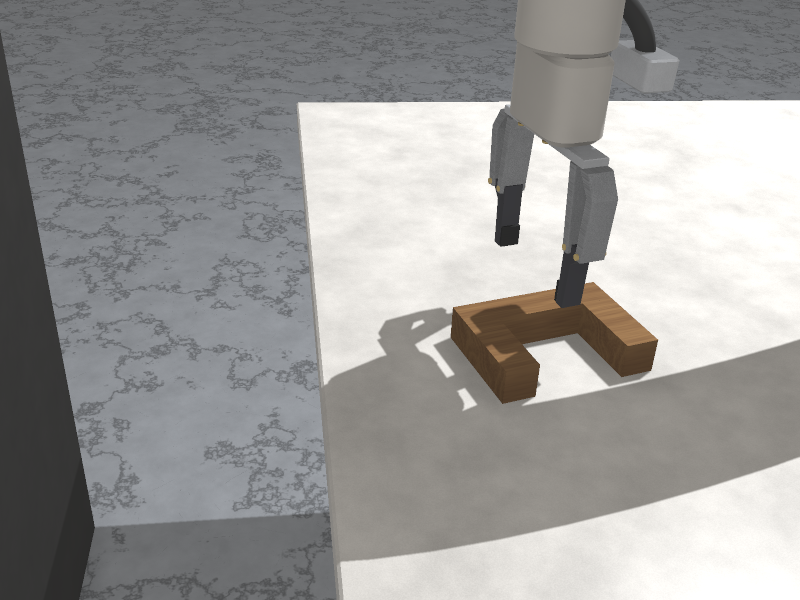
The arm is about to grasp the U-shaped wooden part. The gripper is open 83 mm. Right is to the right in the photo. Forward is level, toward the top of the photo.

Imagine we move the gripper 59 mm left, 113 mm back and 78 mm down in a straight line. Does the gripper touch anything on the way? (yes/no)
yes
